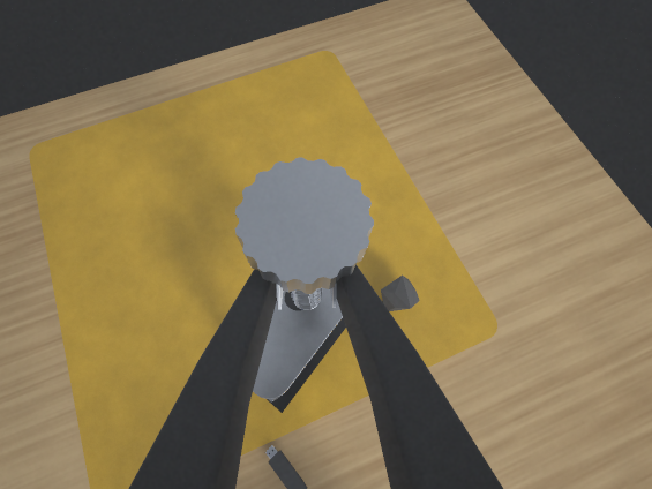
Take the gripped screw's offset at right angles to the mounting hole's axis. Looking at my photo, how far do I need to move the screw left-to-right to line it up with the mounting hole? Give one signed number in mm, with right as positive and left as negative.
-6 mm

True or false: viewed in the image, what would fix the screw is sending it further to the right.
False

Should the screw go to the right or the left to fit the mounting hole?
It should go to the left.

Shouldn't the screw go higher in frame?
Yes

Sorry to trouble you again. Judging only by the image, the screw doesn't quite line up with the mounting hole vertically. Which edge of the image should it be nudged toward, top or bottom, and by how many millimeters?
Top, 3 mm

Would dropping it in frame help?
No
